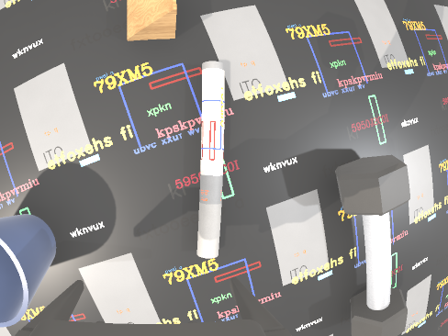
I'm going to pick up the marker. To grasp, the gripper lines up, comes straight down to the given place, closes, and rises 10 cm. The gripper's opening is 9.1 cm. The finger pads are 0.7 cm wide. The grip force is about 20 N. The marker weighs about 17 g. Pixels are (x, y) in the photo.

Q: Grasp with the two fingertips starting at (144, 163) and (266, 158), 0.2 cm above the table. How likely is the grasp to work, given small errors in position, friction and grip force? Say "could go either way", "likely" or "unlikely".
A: likely
